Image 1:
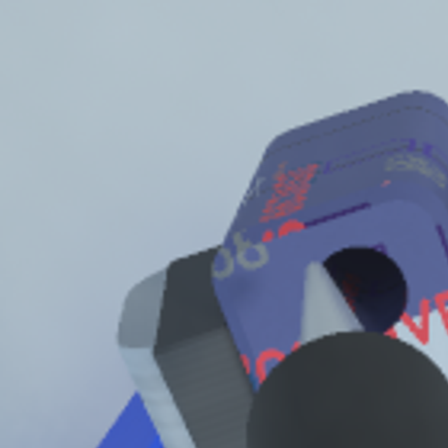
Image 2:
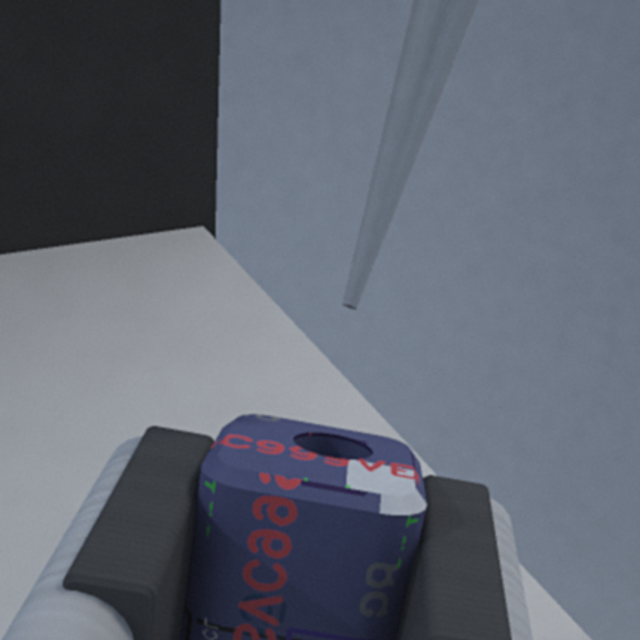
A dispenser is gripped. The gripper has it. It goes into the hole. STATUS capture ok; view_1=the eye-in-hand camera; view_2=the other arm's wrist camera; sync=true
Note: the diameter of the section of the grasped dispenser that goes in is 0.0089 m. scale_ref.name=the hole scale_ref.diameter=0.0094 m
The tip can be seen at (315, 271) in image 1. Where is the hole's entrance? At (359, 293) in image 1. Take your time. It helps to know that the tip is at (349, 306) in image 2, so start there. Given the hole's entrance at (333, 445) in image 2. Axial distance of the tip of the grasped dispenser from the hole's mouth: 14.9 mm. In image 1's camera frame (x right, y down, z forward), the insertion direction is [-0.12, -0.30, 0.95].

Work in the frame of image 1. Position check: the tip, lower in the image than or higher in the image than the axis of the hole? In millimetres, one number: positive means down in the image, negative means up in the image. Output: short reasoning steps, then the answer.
Tip at (315, 271), hole at (359, 293)
Gap along the axis ≈ 14.9 mm
Pushed straight in, it lands at (326, 233)
Its miss has a component of 60.8 px up in the image
Scale that way ≈ 9.96 px/mm
Offset = 60.8 / 9.96 = 6.1 mm
Final answer: -6.1

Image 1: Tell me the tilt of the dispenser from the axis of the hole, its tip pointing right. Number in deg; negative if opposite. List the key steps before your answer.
Tip at (315, 271)
50 mm back along its center line: (354, 431)
If it were straight, that would be at (263, 447)
The difference has a component of 92.0 px right
At about 14.14 px/mm, that's 92.0 / 14.14 = 6.5 mm
Its tail end leans asin(6.5 / 50) = 7° that way, so its tip points left
Final answer: -7
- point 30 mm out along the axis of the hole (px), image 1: (339, 383)
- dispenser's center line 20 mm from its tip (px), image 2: (404, 129)
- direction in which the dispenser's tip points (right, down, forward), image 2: [-0.30, 0.87, 0.38]
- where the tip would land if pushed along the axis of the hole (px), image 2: (328, 428)

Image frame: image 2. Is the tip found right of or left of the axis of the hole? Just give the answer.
left

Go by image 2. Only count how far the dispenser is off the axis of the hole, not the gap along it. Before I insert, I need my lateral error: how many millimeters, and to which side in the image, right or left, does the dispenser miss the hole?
1.0 mm, left
